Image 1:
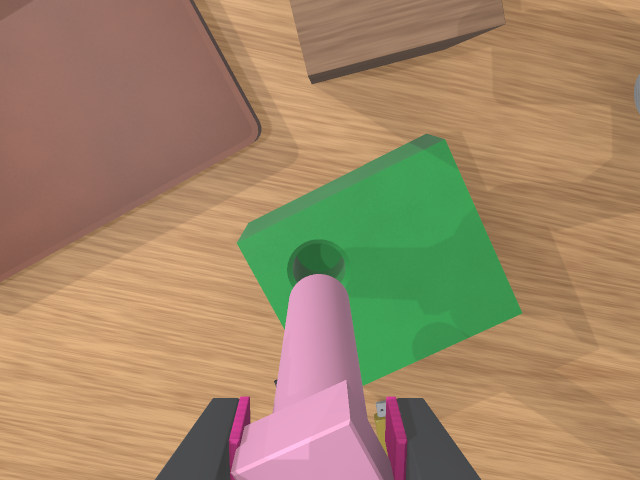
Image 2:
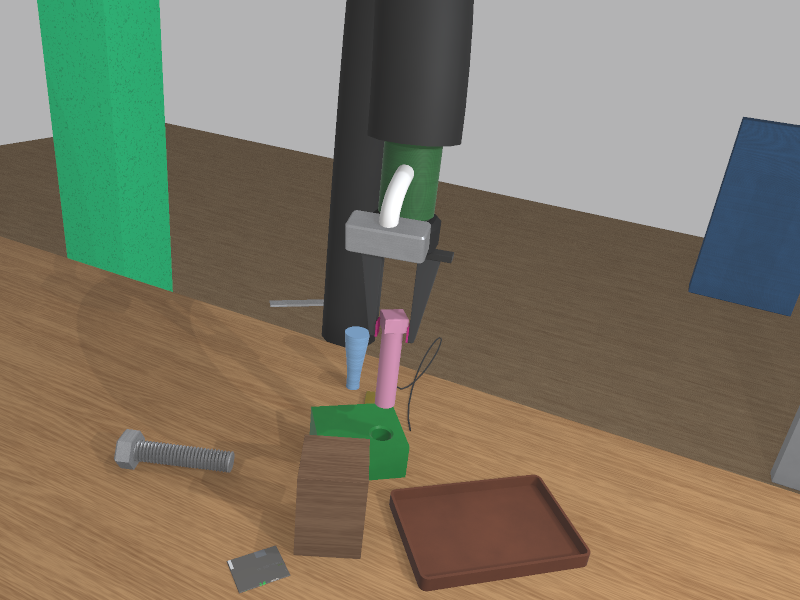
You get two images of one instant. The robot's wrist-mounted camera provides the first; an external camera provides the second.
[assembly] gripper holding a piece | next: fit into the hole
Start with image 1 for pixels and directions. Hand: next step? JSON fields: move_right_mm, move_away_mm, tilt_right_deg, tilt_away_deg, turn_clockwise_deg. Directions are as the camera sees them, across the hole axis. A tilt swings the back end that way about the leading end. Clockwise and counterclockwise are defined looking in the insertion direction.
{"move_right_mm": 0.0, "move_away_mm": -0.4, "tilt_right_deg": 0, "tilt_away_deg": 0, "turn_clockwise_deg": 0}
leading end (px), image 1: (319, 303)
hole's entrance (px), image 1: (319, 270)
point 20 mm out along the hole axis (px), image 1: (319, 286)
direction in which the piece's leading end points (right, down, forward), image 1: [0.00, -0.24, 0.97]
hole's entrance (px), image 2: (381, 433)
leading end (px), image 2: (384, 402)
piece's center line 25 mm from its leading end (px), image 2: (387, 380)
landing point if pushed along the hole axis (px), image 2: (381, 432)
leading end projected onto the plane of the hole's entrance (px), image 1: (319, 271)
